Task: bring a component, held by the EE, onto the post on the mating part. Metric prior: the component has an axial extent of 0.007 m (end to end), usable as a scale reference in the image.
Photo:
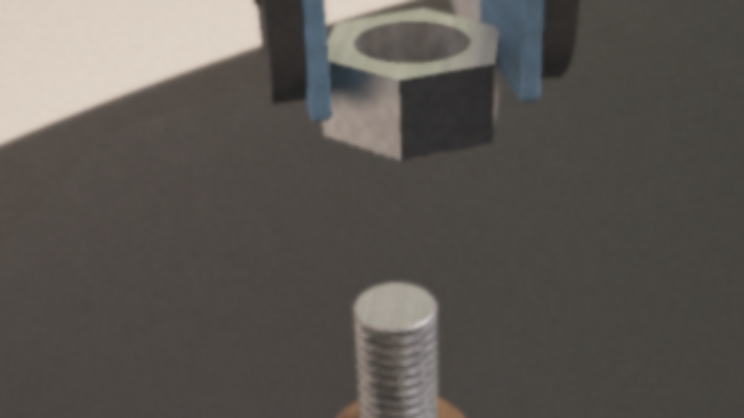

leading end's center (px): [413, 119]
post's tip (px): [395, 305]
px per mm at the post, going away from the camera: 6.3
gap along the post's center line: 21.1 mm
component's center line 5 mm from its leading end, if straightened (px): [412, 62]
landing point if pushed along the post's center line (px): [417, 329]
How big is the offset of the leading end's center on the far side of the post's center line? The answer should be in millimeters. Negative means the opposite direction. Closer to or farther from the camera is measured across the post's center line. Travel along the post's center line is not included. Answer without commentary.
-3.9
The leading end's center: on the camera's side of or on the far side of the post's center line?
camera's side
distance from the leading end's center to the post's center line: 4.3 mm
